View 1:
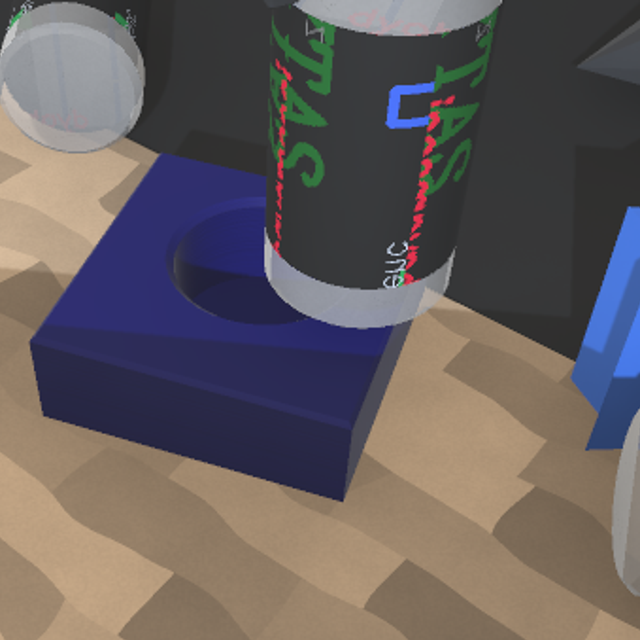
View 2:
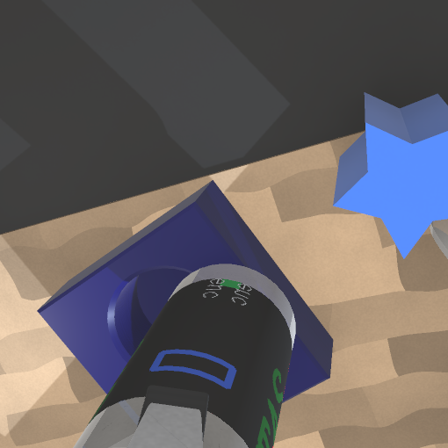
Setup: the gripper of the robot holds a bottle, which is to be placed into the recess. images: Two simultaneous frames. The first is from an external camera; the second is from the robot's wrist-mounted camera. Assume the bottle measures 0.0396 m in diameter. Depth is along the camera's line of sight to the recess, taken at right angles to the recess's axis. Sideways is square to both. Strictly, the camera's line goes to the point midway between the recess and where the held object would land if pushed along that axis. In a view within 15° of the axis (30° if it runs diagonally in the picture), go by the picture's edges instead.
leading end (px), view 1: [356, 270]
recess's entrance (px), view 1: [263, 257]
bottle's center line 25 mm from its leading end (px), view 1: [367, 172]
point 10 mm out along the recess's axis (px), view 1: [264, 221]
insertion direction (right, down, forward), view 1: [-0.02, 0.64, 0.77]
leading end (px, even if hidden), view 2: [231, 320]
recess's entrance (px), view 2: [171, 327]
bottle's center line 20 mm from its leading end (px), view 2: [217, 357]
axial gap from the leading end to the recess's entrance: 7.6 mm
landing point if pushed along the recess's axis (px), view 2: [236, 308]
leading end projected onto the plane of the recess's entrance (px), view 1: [353, 297]
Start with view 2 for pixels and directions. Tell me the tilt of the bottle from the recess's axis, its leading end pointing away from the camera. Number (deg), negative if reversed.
0.0
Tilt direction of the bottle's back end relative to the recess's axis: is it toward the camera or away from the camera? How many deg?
0.0°
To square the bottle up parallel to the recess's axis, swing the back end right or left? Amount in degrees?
0.0°
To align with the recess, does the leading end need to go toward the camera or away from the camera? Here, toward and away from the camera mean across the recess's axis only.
away
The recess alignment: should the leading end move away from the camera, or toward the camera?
away
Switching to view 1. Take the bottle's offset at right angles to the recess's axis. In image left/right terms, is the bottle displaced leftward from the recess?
No
